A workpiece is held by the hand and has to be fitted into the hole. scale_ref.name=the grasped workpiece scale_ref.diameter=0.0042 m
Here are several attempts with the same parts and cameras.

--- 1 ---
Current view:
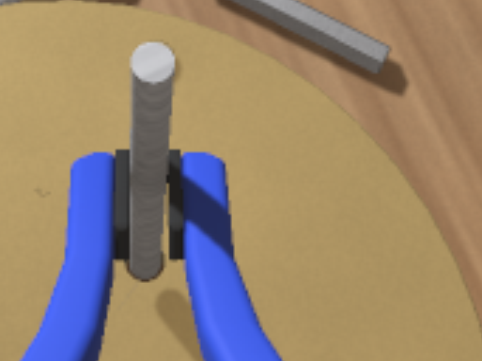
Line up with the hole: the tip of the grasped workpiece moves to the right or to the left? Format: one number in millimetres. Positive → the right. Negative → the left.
0.0
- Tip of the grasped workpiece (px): (144, 263)
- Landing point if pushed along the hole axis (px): (144, 270)

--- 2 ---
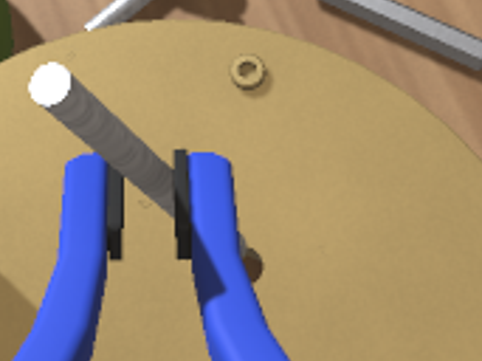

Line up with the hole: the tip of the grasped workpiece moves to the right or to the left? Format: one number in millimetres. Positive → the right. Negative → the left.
0.0
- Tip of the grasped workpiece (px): (231, 247)
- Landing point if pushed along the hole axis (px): (243, 274)

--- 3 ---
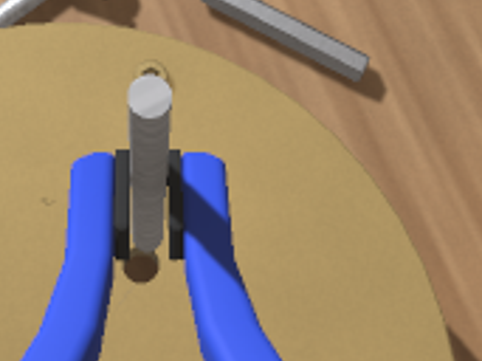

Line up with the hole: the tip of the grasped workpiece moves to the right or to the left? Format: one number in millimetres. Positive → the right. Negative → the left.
-1.1
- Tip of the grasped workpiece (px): (147, 236)
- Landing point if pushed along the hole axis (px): (148, 270)

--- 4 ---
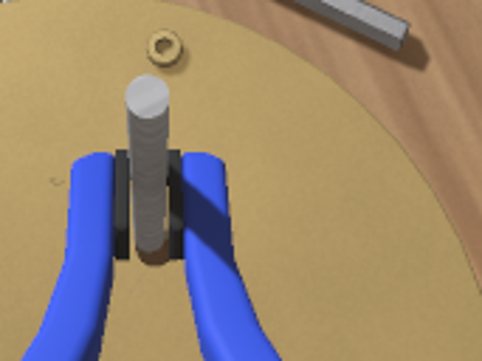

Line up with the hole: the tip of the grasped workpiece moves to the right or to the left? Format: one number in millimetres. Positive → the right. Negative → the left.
0.0
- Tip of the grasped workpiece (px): (149, 236)
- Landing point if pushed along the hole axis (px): (155, 250)

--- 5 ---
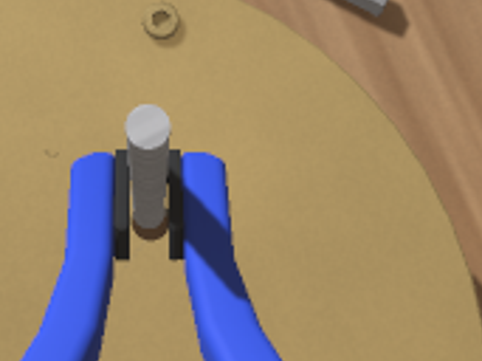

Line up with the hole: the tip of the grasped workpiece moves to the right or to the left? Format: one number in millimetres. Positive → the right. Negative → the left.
+0.3
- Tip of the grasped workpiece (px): (149, 213)
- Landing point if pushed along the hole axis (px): (149, 221)

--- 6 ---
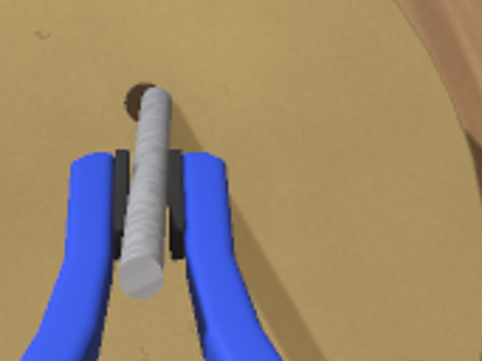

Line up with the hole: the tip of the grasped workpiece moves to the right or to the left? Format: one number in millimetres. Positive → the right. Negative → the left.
-1.7
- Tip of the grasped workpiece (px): (156, 102)
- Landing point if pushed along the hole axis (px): (156, 102)

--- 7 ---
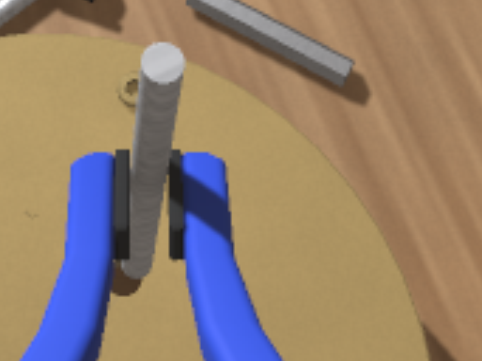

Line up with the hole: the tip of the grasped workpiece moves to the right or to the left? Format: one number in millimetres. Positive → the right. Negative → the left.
-2.3
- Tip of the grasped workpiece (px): (136, 262)
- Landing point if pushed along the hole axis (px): (138, 290)

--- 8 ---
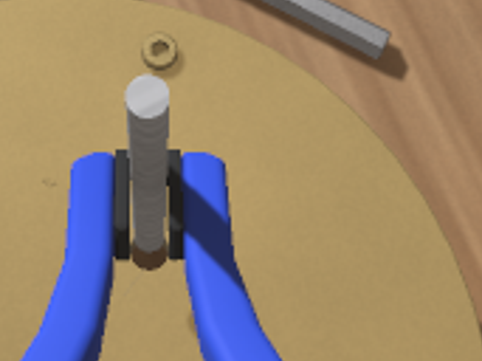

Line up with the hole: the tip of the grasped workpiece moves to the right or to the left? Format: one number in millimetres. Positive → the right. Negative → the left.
0.0
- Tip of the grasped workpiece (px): (149, 236)
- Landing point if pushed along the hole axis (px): (149, 249)
